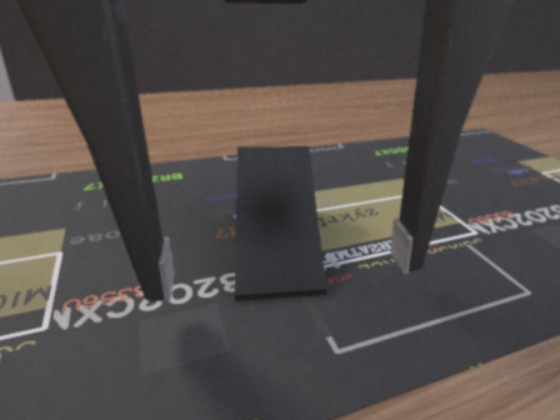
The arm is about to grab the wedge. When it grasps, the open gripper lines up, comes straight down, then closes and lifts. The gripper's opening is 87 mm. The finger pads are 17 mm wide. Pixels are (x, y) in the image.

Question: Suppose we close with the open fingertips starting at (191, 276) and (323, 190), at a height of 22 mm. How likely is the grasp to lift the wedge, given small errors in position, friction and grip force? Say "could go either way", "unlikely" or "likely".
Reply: unlikely
